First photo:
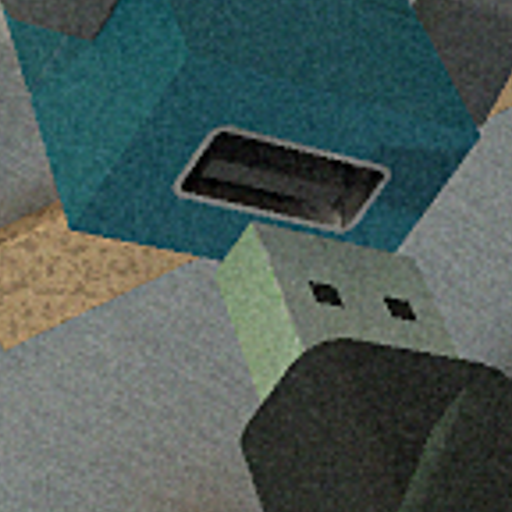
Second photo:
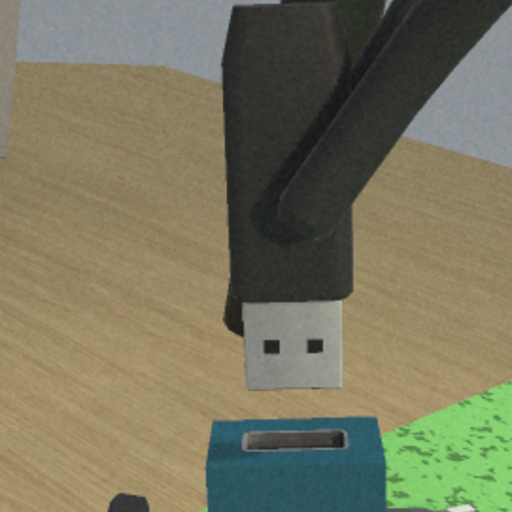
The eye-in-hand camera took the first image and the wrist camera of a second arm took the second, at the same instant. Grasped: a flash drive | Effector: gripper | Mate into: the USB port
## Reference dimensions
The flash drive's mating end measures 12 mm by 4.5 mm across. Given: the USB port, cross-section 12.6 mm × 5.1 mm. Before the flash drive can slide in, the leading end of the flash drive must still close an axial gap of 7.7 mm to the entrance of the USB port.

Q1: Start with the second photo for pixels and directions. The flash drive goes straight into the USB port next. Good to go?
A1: Yes. It's lined up and straight, so push it straight in.
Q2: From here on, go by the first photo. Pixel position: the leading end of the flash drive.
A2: (316, 264)
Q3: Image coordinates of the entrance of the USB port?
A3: (285, 180)
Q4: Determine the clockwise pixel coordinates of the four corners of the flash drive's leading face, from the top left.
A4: (250, 218), (415, 255), (377, 306), (211, 273)
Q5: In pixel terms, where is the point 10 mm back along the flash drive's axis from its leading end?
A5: (365, 380)
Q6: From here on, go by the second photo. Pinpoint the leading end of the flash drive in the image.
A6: (294, 383)
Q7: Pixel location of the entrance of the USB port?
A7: (295, 440)
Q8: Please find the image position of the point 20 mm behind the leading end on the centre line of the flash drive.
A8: (290, 227)
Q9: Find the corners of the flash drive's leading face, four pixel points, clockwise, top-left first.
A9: (246, 378), (341, 375), (343, 388), (245, 391)
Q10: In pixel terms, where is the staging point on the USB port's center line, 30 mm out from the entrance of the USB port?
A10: (288, 209)
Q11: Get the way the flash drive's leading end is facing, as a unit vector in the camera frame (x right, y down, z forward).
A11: [0.02, 0.96, 0.29]
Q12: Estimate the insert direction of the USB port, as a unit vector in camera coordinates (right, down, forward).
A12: [0.03, 0.96, 0.29]
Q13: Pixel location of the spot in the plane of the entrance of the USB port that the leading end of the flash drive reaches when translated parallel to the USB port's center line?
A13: (295, 440)
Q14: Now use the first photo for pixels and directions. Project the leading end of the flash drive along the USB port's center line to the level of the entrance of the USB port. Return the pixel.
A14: (282, 182)
